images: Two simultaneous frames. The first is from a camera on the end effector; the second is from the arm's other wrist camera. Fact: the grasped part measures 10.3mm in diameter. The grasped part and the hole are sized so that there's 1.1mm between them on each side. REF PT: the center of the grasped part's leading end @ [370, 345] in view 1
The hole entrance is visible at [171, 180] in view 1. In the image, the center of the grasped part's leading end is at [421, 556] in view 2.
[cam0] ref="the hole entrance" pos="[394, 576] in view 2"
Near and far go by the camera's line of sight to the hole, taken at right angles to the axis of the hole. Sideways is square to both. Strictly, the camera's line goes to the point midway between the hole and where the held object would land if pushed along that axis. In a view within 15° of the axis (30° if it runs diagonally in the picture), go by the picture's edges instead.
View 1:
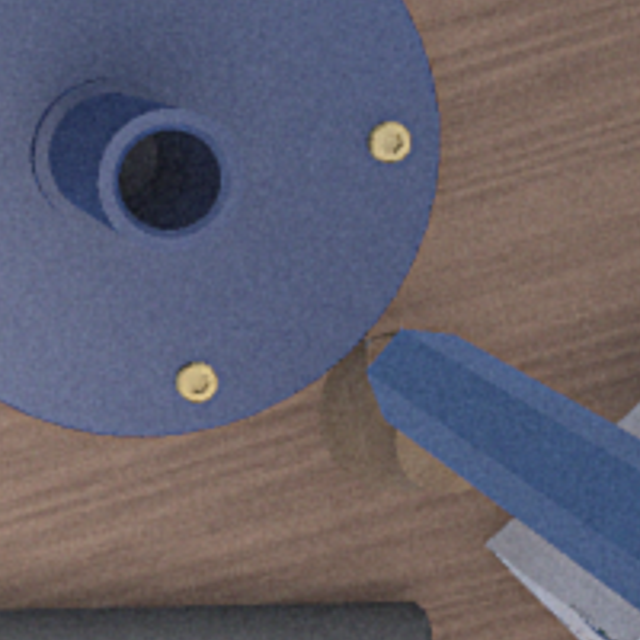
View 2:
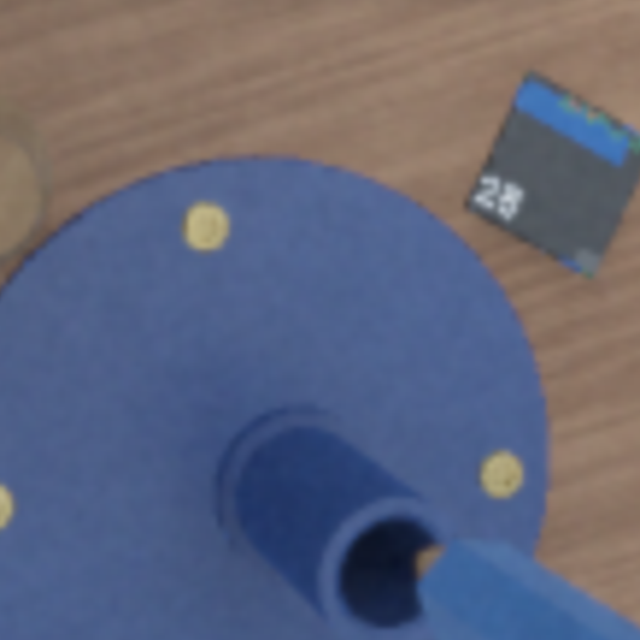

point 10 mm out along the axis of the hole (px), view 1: [191, 189]
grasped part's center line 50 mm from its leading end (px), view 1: [611, 502]
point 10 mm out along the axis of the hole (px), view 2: [424, 602]
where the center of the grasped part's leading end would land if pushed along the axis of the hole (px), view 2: [304, 461]
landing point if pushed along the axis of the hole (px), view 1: [263, 285]
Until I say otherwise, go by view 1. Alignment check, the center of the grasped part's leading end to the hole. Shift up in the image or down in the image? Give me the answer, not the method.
up
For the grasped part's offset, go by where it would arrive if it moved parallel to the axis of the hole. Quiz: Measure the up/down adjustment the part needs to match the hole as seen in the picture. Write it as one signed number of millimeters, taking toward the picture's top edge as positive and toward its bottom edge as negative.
+6.5 mm
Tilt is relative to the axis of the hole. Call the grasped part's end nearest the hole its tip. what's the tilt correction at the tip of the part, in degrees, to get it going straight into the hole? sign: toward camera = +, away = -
-2°
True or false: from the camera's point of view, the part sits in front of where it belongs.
False
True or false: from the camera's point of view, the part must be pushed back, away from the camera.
False
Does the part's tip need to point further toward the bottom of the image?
Yes
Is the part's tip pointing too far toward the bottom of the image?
No
